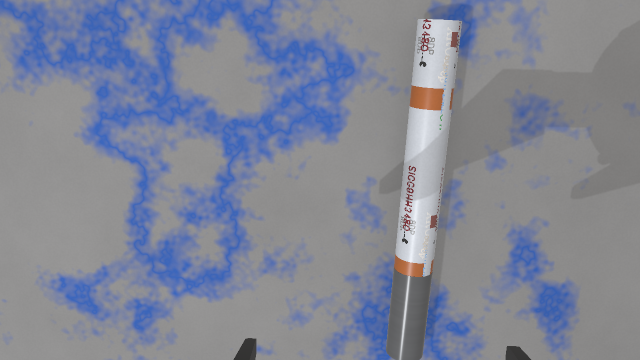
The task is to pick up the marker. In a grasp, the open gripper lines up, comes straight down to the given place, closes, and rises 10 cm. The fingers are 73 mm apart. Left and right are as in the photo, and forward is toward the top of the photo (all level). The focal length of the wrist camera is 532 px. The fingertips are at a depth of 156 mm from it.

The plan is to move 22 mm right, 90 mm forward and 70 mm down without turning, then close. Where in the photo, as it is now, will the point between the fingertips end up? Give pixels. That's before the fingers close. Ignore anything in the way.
(430, 30)

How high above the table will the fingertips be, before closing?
7 mm

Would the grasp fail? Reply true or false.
false

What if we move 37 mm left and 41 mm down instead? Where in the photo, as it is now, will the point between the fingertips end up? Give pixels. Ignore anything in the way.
(270, 282)

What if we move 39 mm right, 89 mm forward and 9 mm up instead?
(569, 33)
